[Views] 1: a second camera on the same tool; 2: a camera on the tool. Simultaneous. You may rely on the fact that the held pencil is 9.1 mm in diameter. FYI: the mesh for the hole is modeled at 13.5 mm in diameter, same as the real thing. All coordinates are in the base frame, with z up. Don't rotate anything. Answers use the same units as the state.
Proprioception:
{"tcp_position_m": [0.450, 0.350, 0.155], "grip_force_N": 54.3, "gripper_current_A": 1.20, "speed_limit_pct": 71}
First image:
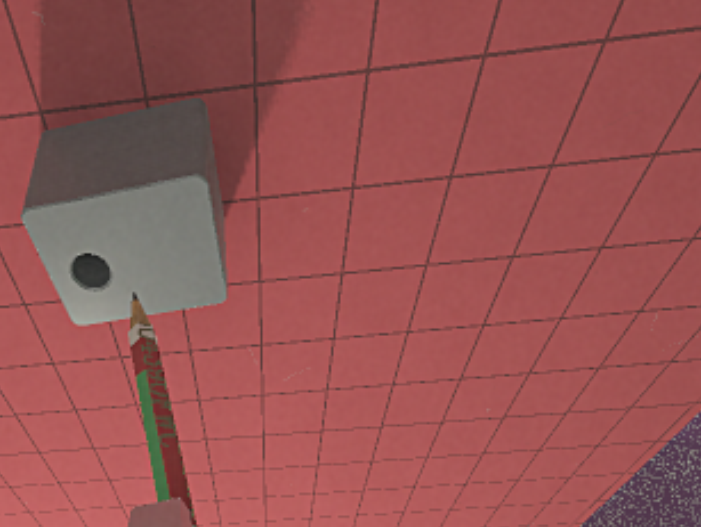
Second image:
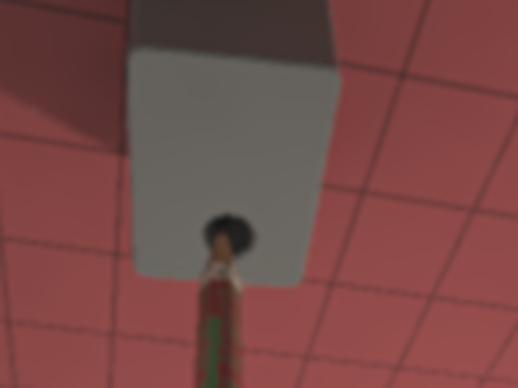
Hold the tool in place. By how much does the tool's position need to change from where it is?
[0.000, 0.000, 0.000]

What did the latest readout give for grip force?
54.3 N

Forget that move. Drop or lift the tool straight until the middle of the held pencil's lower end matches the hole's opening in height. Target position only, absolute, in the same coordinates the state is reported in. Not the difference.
[0.450, 0.350, 0.136]
